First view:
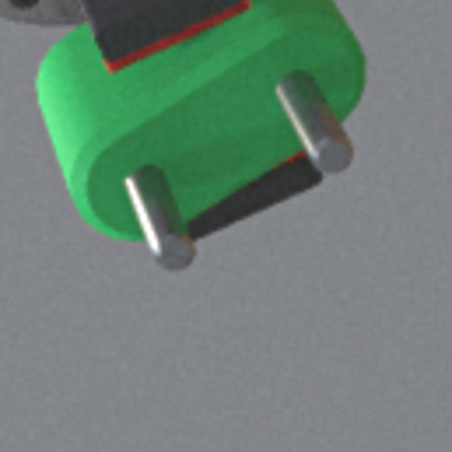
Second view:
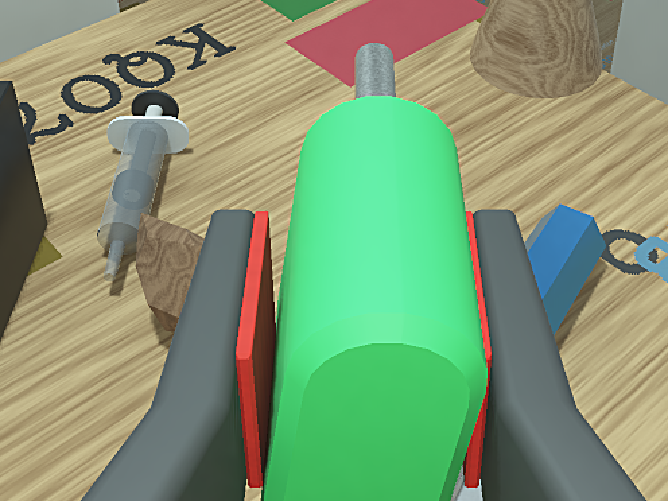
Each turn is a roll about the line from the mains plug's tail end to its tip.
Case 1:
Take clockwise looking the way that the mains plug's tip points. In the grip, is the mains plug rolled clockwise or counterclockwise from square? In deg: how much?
clockwise, 9°
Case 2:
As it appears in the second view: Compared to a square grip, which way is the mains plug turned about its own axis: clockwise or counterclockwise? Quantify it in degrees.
clockwise, 9°
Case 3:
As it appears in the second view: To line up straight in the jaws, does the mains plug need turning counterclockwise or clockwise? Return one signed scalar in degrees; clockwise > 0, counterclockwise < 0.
-9
